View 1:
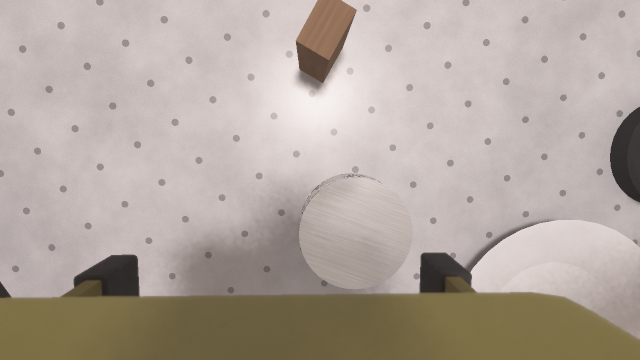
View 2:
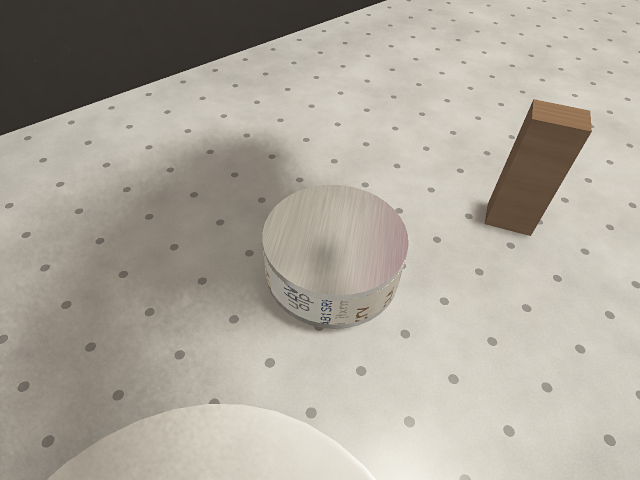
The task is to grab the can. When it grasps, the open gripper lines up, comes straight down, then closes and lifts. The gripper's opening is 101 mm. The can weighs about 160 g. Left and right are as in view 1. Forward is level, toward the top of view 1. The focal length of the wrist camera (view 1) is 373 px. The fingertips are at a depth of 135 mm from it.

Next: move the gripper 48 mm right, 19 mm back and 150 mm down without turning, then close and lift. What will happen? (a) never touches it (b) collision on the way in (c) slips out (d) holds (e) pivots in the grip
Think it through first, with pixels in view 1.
Open fingertips: (292, 229) and (422, 229)
Their height above the table: 25 mm
Way in: clear.
The fingers overlap it by 10 mm from their tips.
Width at the pads: 84 mm
Once gripped, the pads press on it head-on.
Weight: about 160 g
Center of mass: (353, 228), 1 mm horizontally from the middle of where it's gripped
The pads can hold that.
Answer: d
